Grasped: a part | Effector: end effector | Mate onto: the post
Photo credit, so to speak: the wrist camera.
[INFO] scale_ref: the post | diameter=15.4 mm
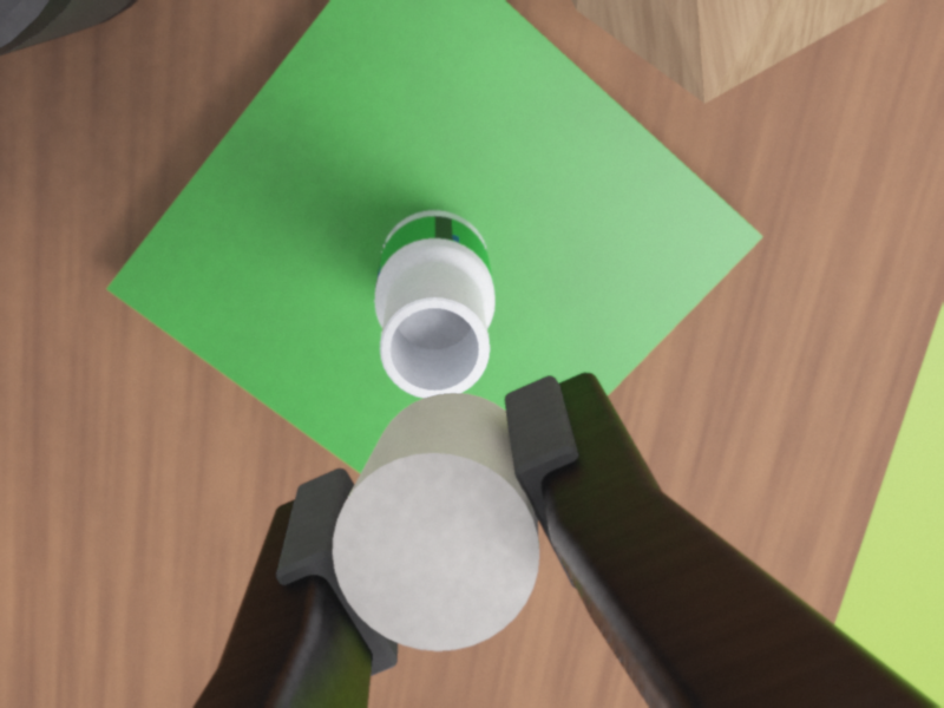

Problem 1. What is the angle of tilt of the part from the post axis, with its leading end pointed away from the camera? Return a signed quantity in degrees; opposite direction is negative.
12
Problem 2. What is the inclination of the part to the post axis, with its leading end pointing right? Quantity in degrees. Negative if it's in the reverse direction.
4
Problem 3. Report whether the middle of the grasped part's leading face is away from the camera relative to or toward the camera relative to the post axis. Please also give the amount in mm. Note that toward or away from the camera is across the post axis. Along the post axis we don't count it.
away, 2.5 mm
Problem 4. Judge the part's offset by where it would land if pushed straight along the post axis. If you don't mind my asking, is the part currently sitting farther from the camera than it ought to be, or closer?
farther
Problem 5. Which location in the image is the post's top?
(434, 349)
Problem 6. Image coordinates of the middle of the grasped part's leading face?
(454, 471)
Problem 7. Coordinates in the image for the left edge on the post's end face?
(380, 350)
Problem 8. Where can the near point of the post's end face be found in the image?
(433, 298)
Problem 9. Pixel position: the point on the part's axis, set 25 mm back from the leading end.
(437, 546)
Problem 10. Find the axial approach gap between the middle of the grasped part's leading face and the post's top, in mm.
32.0 mm
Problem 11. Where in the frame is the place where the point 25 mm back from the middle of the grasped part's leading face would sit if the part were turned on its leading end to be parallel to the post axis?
(459, 597)
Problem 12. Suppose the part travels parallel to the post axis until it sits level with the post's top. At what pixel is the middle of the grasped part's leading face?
(450, 366)
